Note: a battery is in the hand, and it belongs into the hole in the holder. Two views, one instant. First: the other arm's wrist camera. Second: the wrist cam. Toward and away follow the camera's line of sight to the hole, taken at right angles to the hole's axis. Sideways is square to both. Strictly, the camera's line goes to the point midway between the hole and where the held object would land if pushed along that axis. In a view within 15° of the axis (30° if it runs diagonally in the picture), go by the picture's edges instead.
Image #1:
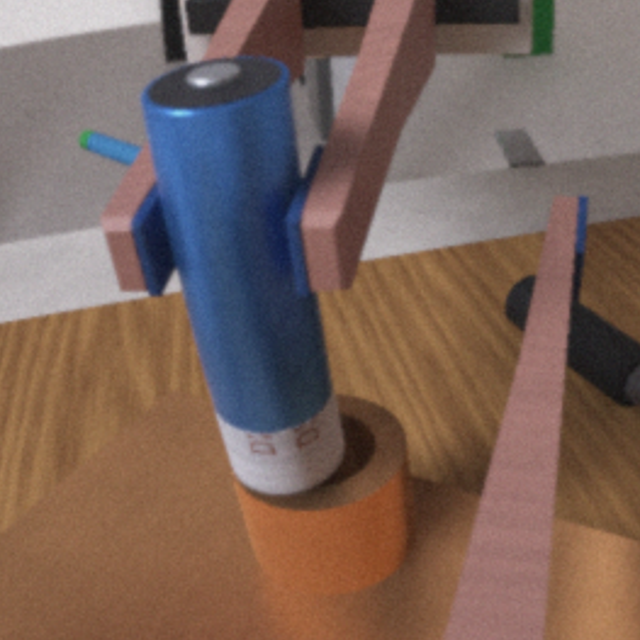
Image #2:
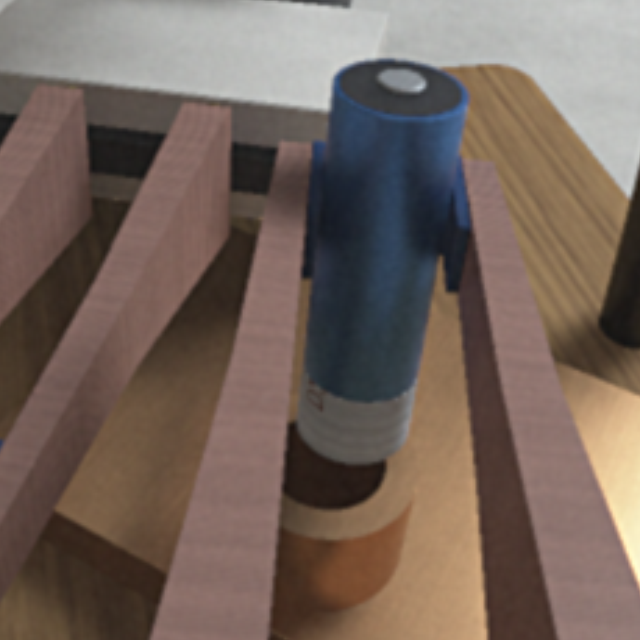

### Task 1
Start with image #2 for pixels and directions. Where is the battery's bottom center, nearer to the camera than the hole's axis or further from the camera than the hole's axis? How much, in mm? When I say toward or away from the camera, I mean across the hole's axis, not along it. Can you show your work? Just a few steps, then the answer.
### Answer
Image #2: bottom at (352, 424), hole at (326, 460)
Image #1: bottom at (287, 452), hole at (317, 447)
Let g be the gap along the axis, d the offset away from image #2's camera, and s the offset to the right in image #2
s ≈ 3.6 mm
In image #2 it looks 7.3 mm out along the axis: 0.63 g + 0.77 d - 0.01 s = 7.3
In image #1 it looks 0.1 mm out along the axis: 0.77 g - 0.59 d + 0.22 s = 0.1
Solving: g = 3.9 mm, d = 6.3 mm
=> further, 6.3 mm
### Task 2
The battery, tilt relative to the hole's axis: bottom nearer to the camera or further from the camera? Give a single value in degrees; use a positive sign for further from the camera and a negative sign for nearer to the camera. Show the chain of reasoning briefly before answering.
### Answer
Bottom at (352, 424)
50 mm back along its center line: (384, 197)
If it were straight, that would be at (385, 215)
The difference has a component of 18.1 px further from the camera
At about 3.77 px/mm, that's 18.1 / 3.77 = 4.8 mm
Its tail end leans asin(4.8 / 50) = 6° that way, so its bottom points nearer to the camera
=> -6
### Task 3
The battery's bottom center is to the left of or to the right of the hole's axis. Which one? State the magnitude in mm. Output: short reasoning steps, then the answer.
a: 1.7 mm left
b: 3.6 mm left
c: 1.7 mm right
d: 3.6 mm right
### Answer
Bottom at (352, 424), hole at (326, 460)
Gap along the axis ≈ 3.9 mm
Pushed straight in, it lands at (349, 437)
Its miss has a component of 19.4 px to the right
Scale that way ≈ 5.35 px/mm
Offset = 19.4 / 5.35 = 3.6 mm
=> d
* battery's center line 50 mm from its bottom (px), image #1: (234, 209)
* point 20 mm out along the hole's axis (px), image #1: (302, 360)
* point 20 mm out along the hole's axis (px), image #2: (337, 386)
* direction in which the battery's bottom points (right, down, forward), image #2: [-0.08, 0.83, 0.55]
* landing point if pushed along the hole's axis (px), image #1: (291, 468)
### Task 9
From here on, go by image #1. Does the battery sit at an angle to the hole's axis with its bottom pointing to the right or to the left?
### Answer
right
